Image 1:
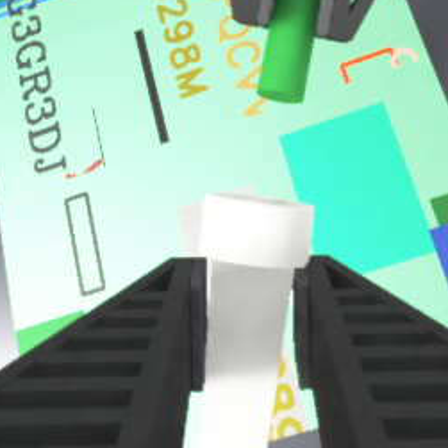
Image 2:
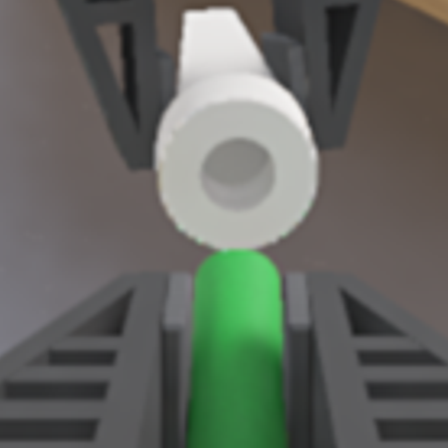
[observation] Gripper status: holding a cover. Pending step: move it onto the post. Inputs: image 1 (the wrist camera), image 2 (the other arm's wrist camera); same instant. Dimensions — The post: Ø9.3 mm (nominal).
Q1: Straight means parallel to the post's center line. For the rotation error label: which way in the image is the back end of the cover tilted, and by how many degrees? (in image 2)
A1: Left, 4.1°

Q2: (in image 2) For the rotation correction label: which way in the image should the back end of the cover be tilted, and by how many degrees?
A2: Right, 4.1°

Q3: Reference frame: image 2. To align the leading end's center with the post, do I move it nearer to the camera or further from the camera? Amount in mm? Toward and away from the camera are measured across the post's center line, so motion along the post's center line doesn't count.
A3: 1.9 mm further

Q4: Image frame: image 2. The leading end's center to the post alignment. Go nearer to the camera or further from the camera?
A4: further

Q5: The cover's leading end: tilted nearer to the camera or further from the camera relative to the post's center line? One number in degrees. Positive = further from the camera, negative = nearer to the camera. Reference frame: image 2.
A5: -9.4

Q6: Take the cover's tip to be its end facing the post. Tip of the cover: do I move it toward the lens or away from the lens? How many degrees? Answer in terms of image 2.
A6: Away from the lens, 9.4°
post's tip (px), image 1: x=279, y=97
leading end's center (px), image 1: x=260, y=199
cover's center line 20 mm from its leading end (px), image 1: x=247, y=314
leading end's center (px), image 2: x=238, y=174
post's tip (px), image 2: x=236, y=285
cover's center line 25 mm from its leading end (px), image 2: x=225, y=109
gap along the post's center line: 20.0 mm
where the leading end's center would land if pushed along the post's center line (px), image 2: x=238, y=270
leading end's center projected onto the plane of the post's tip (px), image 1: x=279, y=94

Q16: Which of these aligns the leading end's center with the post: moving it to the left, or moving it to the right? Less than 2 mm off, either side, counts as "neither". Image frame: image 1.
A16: neither

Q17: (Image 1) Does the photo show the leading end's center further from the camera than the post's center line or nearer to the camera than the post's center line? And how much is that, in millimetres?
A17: 1.9 mm nearer

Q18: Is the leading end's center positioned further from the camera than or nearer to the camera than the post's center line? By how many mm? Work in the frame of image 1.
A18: 1.9 mm nearer
